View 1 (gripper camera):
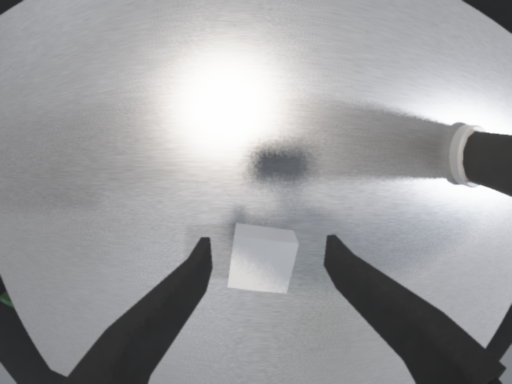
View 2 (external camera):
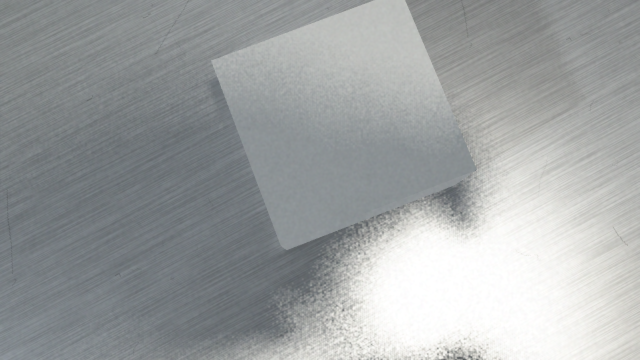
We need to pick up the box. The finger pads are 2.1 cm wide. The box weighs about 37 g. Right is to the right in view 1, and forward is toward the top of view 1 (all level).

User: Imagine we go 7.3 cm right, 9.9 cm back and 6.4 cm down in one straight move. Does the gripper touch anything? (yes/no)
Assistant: no
